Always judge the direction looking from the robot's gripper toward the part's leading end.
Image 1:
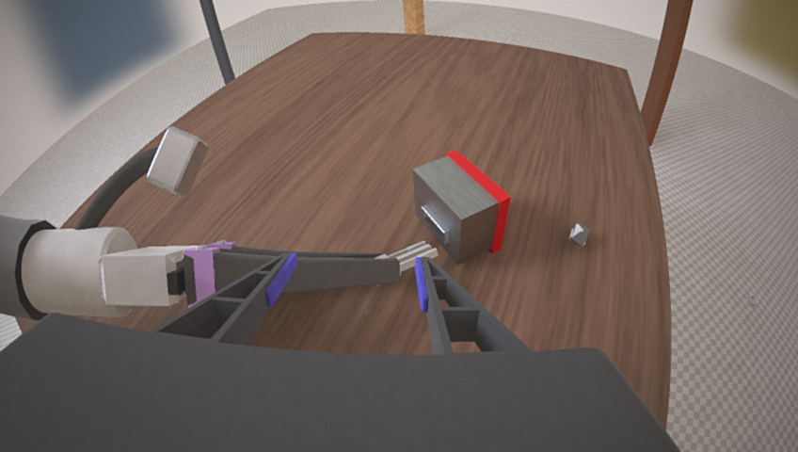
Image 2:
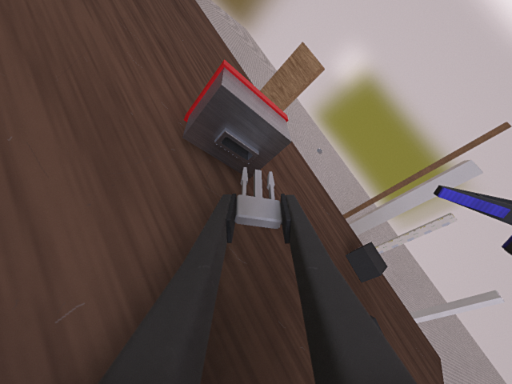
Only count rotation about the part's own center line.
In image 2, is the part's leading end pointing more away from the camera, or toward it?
Away
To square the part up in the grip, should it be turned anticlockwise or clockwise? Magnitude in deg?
13° anticlockwise
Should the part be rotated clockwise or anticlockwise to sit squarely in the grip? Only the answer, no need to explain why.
Anticlockwise
